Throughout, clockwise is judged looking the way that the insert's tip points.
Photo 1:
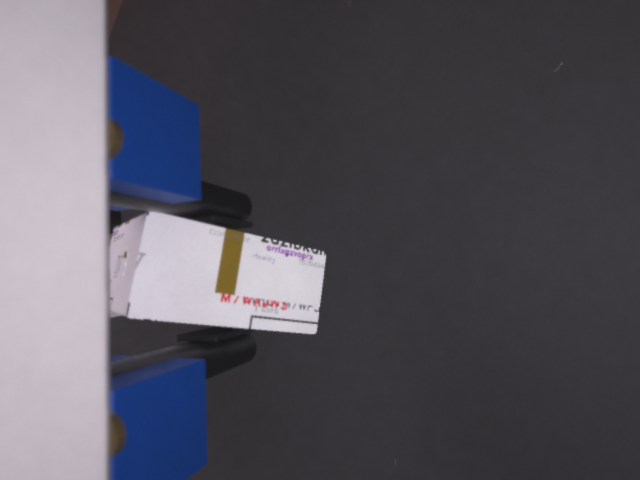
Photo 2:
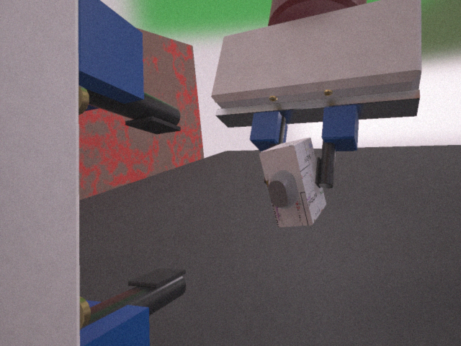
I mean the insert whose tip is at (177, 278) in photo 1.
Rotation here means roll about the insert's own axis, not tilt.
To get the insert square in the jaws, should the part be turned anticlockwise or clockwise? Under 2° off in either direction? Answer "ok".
Anticlockwise
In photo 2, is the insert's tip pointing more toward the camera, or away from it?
Toward
